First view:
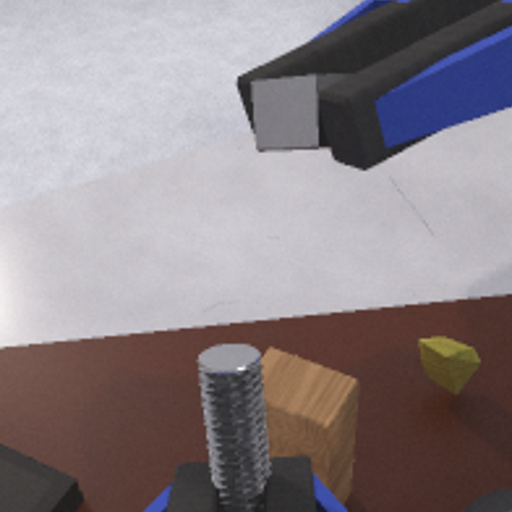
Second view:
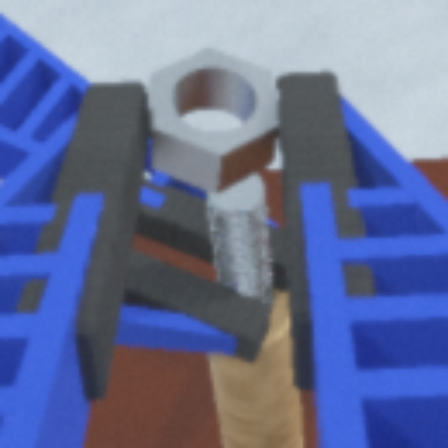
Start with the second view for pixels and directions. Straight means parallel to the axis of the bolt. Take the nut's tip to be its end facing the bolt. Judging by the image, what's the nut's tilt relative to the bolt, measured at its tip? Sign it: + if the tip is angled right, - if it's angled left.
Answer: -8°
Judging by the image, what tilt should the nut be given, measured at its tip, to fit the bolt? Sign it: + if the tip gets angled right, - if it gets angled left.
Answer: 8°
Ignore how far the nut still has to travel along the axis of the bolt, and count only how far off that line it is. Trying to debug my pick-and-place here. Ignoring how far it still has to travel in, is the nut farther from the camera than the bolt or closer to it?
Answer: Closer
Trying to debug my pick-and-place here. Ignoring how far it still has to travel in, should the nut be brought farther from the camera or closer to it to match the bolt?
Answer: Farther
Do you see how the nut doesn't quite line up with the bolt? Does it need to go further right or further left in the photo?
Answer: It needs to go further right.
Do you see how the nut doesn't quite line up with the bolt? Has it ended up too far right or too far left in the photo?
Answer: It's ended up too far left.
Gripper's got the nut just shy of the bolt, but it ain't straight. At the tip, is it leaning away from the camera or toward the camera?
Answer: Away
